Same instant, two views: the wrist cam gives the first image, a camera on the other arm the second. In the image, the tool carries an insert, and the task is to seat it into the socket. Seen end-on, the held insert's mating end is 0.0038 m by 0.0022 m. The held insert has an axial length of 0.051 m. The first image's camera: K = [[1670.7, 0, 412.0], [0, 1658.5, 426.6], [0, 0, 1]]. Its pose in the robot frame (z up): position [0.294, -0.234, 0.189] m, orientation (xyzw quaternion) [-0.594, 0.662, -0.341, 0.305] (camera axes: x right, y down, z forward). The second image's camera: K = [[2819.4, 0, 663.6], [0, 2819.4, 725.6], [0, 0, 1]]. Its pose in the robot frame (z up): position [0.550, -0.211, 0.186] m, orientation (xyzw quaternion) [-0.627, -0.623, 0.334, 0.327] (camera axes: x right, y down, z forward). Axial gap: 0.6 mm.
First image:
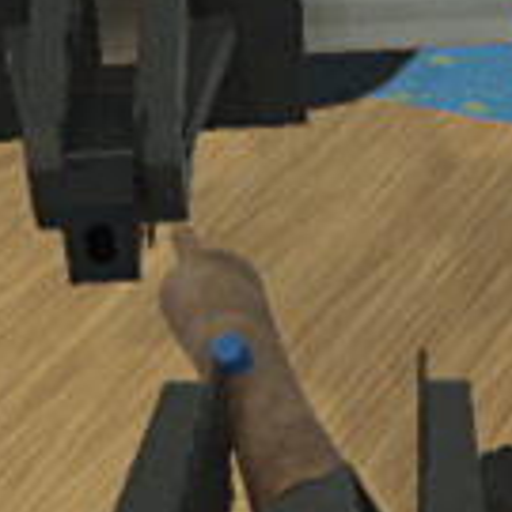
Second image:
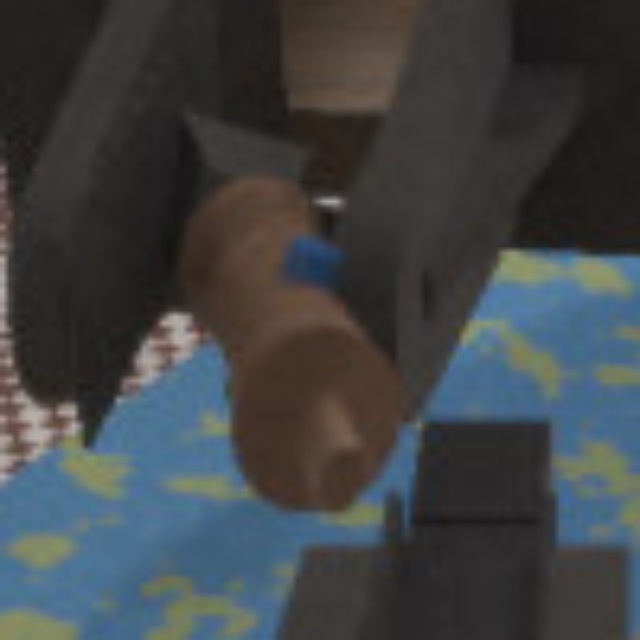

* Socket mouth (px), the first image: (100, 244)
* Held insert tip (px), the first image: (185, 241)
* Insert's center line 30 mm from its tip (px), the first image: (287, 460)
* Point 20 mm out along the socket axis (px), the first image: (89, 368)
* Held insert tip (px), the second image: (341, 481)
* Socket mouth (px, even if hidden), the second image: (490, 489)
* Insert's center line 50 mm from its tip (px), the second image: (229, 202)
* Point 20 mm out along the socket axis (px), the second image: (508, 313)
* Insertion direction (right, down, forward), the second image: [0.00, 0.56, -0.83]
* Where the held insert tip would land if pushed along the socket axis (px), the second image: (340, 487)
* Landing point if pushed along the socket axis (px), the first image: (185, 238)
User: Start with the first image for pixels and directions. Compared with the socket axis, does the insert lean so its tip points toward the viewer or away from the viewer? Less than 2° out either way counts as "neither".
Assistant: Toward
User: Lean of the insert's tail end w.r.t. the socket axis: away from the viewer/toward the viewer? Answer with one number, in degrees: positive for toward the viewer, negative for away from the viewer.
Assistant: -5.2
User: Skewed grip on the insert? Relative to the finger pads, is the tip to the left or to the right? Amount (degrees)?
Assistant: Left, 20.8°
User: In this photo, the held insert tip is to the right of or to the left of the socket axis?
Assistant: Right
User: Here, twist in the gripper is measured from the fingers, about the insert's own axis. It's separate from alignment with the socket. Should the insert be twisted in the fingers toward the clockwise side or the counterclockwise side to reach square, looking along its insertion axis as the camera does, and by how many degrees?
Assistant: the clockwise side, 20.2 degrees
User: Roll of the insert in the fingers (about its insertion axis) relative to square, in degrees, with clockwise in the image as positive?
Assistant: -20.2°
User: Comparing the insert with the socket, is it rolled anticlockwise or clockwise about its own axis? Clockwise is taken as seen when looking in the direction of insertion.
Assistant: Anticlockwise
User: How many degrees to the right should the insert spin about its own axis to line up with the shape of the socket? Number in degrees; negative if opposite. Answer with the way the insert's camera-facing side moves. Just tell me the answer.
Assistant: 22.2
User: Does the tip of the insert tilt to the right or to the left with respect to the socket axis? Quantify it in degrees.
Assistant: Left, 15.1°
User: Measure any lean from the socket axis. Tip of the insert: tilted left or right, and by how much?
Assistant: Left by 15.1°
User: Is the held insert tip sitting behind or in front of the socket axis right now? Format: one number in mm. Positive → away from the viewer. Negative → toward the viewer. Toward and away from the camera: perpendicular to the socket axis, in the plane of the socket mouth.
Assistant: -1.2
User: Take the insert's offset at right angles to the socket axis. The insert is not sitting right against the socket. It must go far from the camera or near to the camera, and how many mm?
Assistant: Far from the camera, by 1.2 mm.
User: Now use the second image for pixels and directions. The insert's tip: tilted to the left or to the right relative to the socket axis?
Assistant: Right
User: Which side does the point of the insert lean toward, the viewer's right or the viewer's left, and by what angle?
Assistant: The viewer's right, 12.8°
